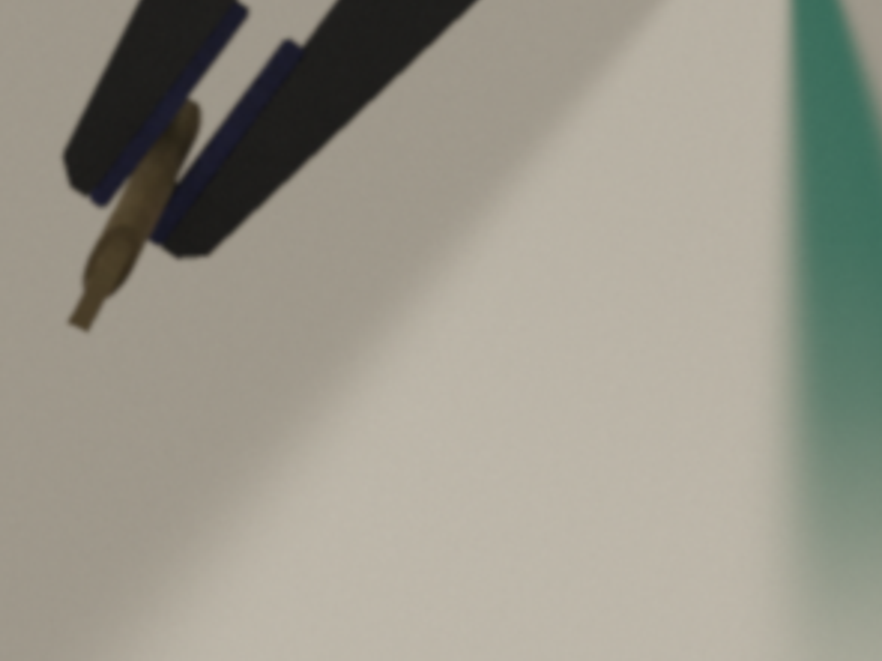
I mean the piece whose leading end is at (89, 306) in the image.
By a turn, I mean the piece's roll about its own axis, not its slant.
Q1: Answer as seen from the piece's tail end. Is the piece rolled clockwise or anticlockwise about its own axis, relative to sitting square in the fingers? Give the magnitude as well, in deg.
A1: 9.5 deg clockwise
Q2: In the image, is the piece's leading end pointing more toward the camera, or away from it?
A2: toward
